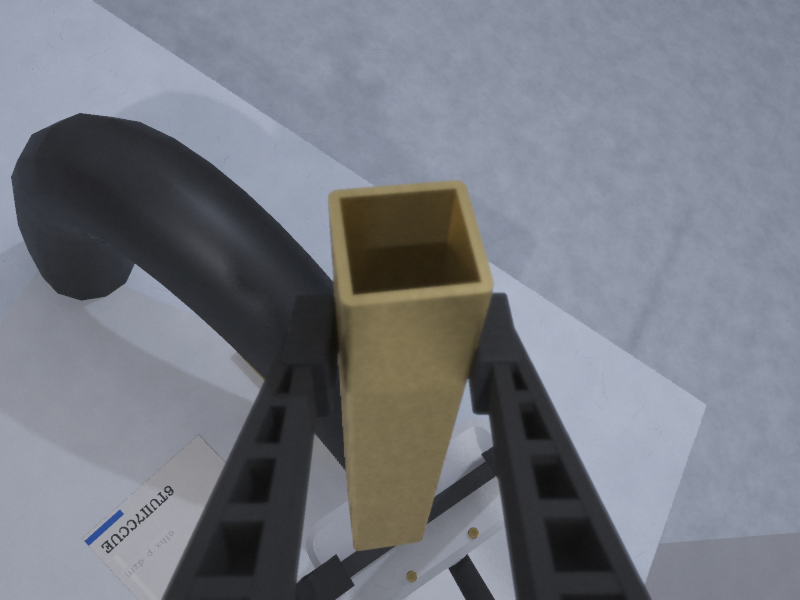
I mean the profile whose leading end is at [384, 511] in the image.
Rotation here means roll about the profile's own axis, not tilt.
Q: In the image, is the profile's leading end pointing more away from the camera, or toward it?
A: away
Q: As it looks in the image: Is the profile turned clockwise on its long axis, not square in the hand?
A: no
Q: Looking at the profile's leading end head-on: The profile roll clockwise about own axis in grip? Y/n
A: yes
